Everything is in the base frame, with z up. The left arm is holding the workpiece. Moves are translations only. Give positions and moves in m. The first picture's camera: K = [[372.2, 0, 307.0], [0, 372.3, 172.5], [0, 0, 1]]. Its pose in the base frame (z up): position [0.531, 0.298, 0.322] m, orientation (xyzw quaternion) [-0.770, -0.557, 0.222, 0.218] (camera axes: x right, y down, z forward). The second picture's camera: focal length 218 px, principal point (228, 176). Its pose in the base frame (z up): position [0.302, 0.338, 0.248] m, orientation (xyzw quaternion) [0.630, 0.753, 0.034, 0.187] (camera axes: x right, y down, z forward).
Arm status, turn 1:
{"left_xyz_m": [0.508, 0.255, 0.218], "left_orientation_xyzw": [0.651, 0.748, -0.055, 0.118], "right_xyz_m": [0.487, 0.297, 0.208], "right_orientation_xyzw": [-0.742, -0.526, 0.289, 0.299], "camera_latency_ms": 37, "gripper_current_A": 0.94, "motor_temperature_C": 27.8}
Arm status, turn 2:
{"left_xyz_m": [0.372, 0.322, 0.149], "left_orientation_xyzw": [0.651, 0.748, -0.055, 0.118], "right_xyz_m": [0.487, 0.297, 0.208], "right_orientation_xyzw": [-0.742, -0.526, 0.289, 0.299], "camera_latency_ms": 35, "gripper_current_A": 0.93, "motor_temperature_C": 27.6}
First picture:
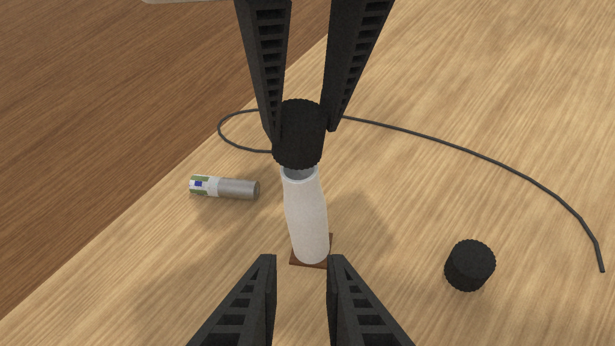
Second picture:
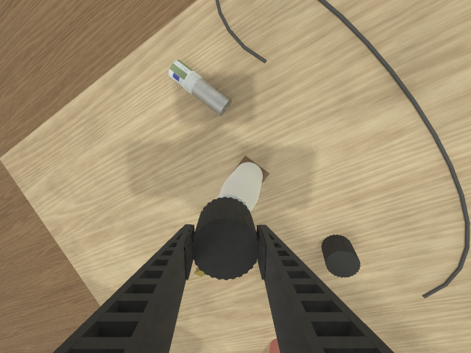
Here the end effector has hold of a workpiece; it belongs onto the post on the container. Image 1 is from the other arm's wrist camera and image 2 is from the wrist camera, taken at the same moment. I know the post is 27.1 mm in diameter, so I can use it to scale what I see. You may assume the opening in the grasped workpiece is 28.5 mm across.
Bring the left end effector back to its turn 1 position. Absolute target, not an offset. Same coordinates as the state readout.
[0.508, 0.255, 0.218]
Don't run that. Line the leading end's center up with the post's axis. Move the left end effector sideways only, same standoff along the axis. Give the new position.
[0.372, 0.322, 0.149]
